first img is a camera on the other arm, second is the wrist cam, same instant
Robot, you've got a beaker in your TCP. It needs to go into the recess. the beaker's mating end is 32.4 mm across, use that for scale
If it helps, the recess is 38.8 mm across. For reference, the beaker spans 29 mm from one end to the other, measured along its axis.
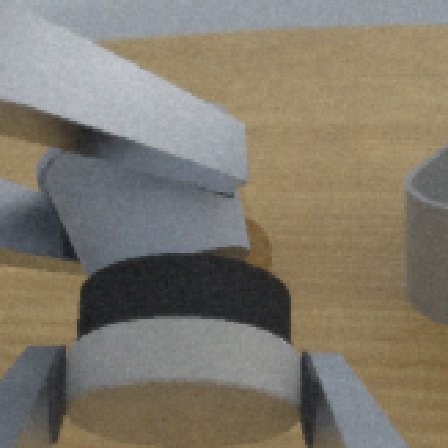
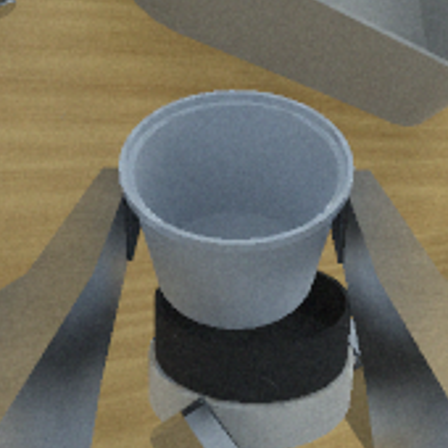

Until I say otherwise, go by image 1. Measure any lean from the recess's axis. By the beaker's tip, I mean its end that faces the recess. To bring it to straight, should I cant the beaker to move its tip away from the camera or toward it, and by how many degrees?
Tip toward the camera, 14°
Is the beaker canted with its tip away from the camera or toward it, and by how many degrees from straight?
Tip away from the camera, 14°
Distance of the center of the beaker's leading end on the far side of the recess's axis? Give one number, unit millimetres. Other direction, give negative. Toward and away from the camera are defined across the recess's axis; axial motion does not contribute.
3.3
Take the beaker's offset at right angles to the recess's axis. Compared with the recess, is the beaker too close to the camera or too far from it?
Too far
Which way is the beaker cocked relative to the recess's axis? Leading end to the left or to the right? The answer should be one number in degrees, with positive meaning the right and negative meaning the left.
19
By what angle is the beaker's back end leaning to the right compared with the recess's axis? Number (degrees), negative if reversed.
-19
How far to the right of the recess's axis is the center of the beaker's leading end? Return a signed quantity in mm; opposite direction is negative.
-2.2
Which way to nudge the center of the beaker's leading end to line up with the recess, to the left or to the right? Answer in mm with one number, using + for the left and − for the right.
-2.2
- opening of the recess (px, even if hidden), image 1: [185, 301]
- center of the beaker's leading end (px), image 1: [174, 276]
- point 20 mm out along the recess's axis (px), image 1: [187, 212]
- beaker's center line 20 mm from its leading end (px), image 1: [145, 187]
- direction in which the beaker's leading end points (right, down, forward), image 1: [0.30, 0.94, -0.15]
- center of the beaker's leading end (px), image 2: [235, 266]
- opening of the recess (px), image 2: [253, 297]
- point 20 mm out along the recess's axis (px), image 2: [256, 207]
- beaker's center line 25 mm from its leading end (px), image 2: [236, 175]
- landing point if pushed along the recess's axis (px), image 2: [234, 296]
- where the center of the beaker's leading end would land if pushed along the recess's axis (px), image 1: [173, 307]
